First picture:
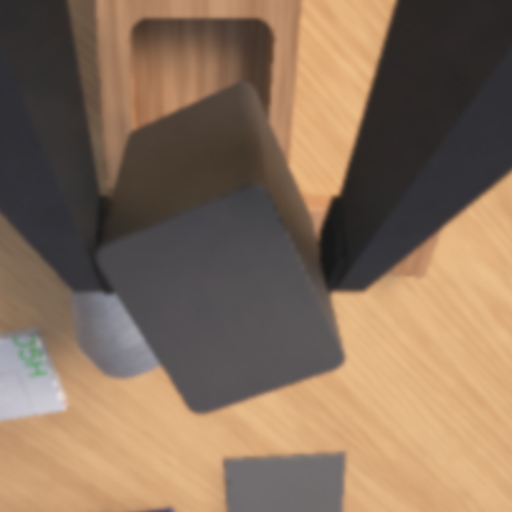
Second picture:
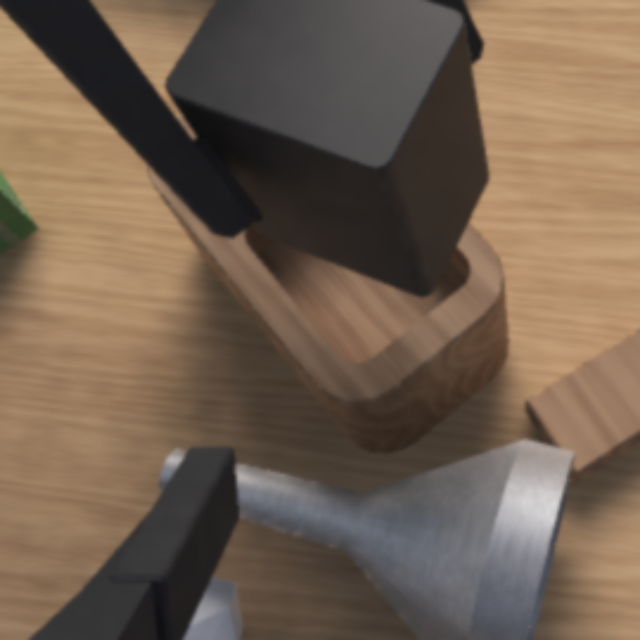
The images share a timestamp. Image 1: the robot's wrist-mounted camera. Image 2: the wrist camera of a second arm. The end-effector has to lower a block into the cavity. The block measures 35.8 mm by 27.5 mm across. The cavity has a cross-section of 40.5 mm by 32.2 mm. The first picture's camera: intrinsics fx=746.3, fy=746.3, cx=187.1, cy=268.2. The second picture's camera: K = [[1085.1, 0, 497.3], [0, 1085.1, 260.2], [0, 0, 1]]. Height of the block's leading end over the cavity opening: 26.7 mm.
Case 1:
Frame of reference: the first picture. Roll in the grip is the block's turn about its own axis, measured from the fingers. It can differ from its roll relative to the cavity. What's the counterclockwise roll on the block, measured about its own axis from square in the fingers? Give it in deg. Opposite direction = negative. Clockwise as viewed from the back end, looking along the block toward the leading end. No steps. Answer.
26

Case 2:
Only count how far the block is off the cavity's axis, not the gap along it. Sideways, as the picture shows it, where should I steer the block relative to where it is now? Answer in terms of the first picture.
Further left

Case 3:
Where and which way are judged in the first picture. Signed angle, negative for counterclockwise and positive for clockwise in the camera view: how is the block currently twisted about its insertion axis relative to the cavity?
-26°

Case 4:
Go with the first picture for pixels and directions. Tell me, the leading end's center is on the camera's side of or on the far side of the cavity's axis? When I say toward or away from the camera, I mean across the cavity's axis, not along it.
Far side

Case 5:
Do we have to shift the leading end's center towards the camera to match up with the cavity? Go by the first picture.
Yes

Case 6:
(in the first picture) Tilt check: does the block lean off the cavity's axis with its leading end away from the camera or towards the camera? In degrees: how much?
Away, 1°
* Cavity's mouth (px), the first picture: (200, 107)
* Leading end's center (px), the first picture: (222, 182)
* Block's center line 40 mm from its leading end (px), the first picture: (224, 286)
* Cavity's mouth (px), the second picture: (356, 251)
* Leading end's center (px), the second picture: (373, 201)
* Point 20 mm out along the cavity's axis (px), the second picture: (339, 207)
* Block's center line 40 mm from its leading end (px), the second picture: (325, 79)
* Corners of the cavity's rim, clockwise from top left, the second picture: (235, 231), (359, 141), (480, 272), (353, 372)
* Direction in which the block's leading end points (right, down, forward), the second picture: [0.07, 0.40, 0.92]
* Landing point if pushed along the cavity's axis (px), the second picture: (391, 261)
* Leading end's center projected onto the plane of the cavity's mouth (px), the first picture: (217, 133)

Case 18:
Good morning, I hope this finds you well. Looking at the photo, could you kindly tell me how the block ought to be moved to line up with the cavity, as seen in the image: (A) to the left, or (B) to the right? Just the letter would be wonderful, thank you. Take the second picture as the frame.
A

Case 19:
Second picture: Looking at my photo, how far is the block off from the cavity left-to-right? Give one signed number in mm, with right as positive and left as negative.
+6.1 mm
